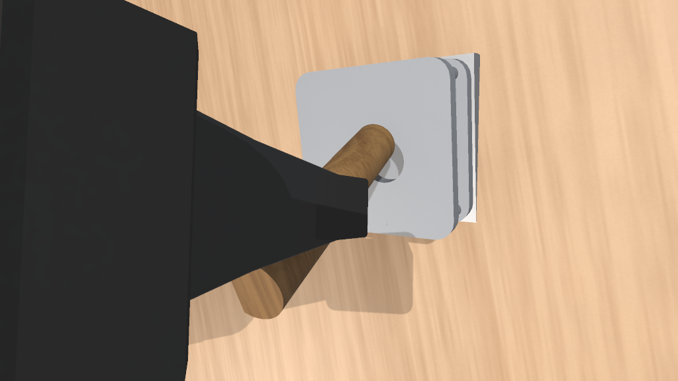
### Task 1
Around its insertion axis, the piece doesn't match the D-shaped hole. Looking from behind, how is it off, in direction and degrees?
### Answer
Counter-clockwise by 3°

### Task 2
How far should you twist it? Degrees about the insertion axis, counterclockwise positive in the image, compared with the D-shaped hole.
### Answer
-3

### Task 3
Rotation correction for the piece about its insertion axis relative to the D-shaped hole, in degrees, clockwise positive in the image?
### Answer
+3

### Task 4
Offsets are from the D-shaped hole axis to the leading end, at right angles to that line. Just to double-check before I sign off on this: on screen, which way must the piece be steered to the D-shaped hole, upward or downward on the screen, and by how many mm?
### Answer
Downward, 6.5 mm

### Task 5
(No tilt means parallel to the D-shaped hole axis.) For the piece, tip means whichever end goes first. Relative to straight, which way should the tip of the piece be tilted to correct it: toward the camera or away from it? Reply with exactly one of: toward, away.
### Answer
toward

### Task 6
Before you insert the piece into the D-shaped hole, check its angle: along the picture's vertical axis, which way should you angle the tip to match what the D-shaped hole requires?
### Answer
Down
